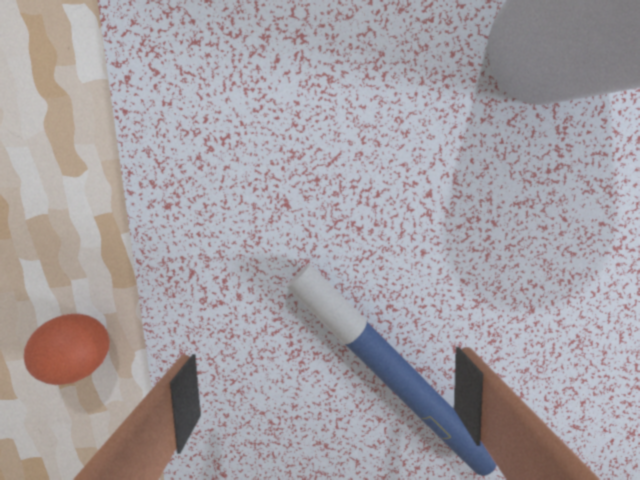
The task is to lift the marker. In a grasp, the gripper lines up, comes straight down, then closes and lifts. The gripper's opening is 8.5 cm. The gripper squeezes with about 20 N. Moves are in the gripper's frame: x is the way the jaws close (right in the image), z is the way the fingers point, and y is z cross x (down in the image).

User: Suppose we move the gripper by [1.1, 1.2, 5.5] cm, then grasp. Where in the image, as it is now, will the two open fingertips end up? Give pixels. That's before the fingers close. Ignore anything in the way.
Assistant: [263, 343] and [430, 339]

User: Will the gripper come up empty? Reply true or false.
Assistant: false
